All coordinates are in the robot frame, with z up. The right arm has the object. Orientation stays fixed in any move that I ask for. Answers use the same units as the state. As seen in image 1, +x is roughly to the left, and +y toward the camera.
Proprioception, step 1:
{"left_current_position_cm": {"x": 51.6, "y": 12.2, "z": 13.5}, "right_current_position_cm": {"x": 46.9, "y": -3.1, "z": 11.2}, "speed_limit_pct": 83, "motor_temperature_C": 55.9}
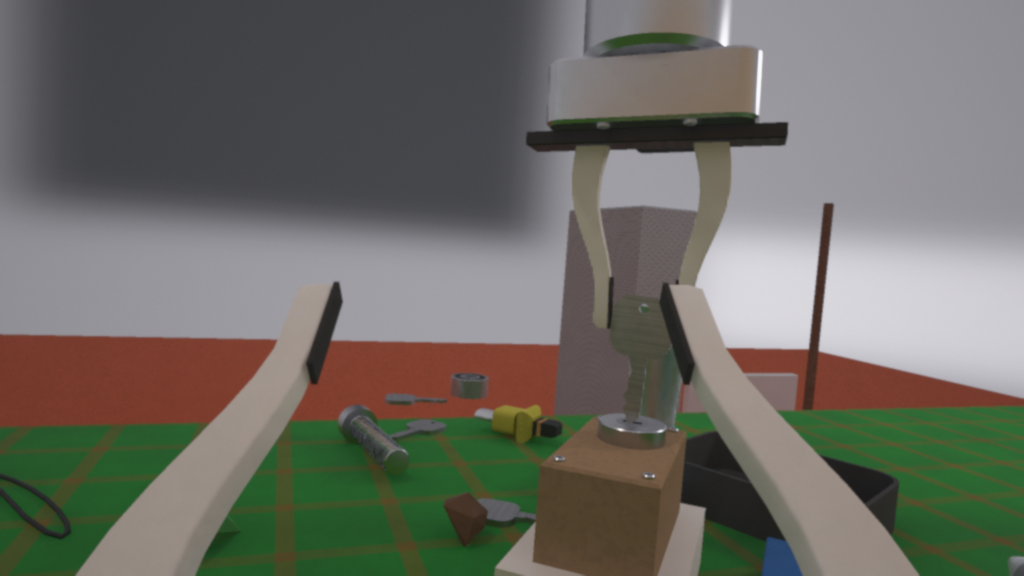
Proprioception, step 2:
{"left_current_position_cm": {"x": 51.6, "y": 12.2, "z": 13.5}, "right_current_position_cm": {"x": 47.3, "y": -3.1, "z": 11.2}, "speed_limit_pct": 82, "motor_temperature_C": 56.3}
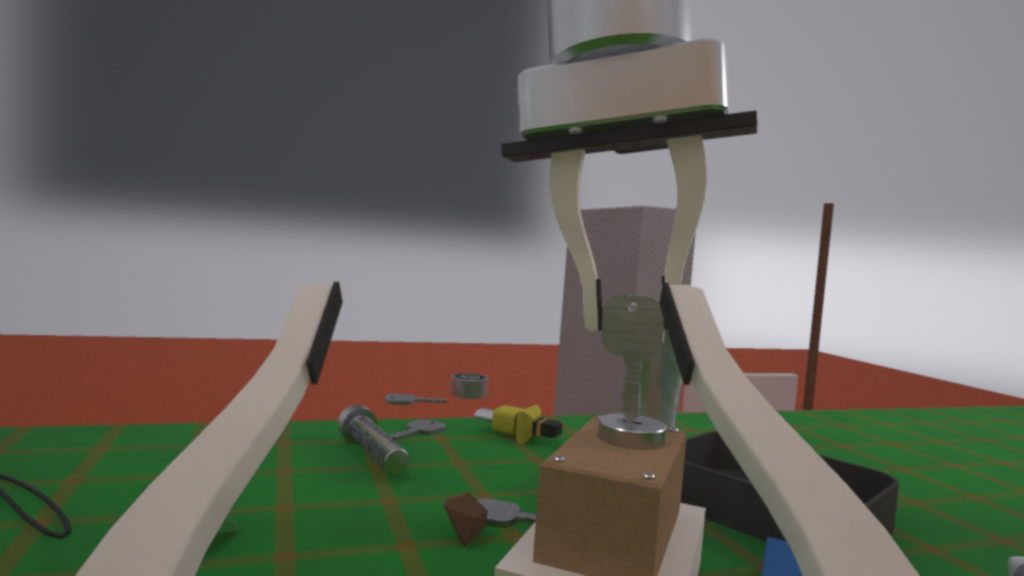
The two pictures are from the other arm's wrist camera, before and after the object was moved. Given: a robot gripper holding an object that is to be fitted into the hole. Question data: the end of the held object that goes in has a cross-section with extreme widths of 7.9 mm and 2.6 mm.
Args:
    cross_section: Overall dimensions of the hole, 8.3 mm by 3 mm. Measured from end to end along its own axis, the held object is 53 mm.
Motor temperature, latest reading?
56.3 C

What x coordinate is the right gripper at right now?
47.3

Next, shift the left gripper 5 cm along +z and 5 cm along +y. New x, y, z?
{"x": 51.6, "y": 17.2, "z": 18.5}
